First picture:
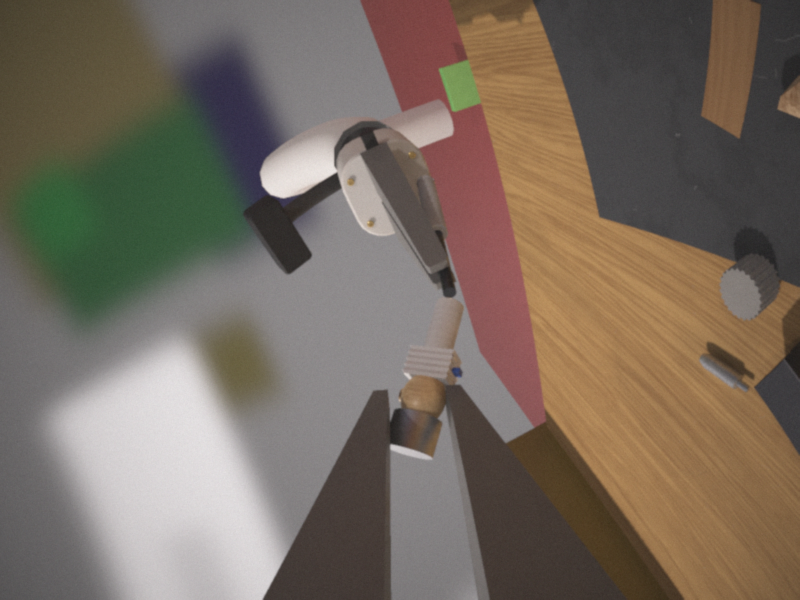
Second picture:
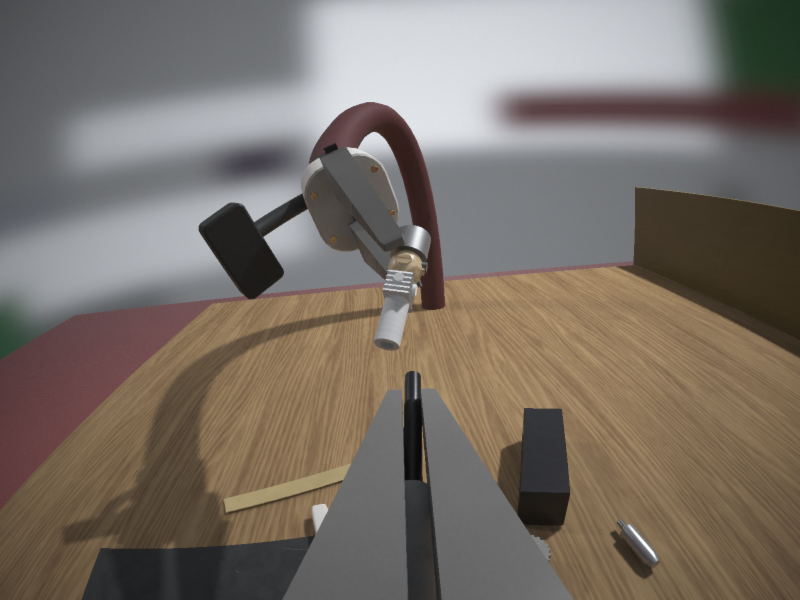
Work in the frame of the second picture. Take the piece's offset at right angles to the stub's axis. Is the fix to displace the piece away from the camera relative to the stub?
No
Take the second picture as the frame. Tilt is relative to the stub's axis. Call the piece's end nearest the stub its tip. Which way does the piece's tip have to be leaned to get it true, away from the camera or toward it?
Toward
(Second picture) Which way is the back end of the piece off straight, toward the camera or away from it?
Toward the camera, by 26°.
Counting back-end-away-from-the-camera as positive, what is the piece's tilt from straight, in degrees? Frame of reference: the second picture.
-26 degrees
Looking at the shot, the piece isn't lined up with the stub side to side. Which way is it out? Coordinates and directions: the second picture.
Left
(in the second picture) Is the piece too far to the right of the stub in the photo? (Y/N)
N
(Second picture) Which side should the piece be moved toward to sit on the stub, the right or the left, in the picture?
right
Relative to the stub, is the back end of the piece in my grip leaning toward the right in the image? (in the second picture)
Yes
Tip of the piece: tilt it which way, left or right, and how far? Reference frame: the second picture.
10° to the right
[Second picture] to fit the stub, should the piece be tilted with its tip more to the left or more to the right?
right
